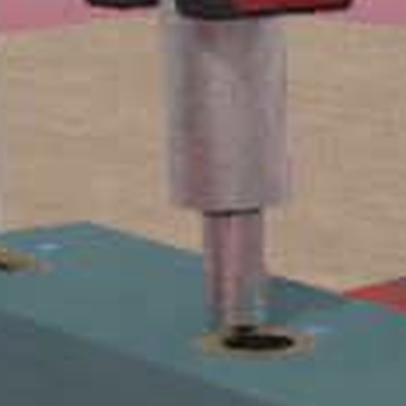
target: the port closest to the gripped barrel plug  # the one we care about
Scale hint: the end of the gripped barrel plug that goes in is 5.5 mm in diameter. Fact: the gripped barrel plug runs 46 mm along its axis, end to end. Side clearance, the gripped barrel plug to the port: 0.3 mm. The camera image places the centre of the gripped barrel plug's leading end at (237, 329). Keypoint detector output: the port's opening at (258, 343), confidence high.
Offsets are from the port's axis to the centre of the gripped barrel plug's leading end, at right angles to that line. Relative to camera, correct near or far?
Near
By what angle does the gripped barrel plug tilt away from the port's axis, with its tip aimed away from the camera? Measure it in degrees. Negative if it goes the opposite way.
-1.9
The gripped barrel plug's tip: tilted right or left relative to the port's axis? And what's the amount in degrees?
1.9° right
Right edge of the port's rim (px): (295, 342)
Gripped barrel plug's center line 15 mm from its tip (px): (228, 154)
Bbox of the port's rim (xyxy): [222, 335, 295, 351]
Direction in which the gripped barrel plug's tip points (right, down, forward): [0.04, 0.98, 0.19]
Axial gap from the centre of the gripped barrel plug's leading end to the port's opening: 0.2 mm
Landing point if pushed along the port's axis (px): (237, 332)
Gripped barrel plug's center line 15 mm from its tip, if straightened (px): (234, 155)
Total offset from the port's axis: 4.7 mm
